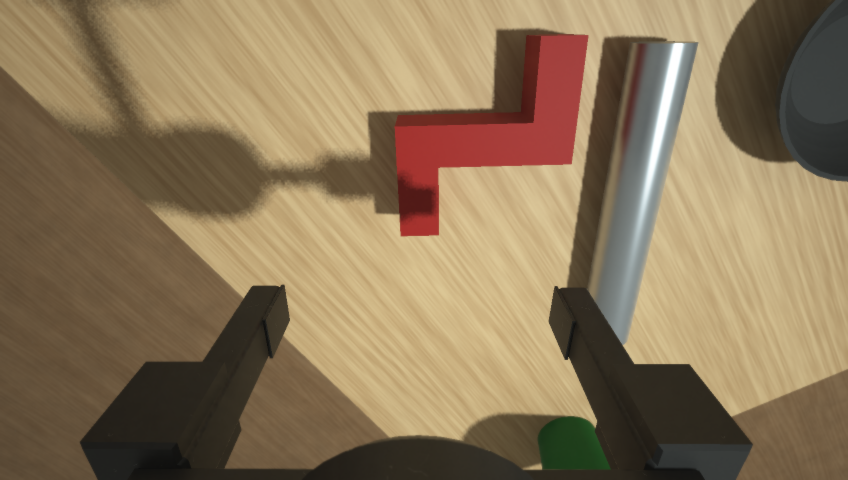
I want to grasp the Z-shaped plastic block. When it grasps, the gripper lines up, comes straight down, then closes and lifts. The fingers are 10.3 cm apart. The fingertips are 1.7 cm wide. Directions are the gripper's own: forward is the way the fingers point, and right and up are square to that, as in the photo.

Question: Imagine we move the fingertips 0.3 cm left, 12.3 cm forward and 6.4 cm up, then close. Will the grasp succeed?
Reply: No

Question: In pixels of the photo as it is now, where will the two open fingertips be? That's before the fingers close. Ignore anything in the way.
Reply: (327, 88) and (505, 90)

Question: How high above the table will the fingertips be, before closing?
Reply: 1.2 cm

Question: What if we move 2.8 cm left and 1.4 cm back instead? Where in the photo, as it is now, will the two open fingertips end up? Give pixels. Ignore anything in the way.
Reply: (199, 323) and (484, 325)

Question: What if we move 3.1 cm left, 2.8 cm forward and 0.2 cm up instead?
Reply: (234, 261) and (465, 263)
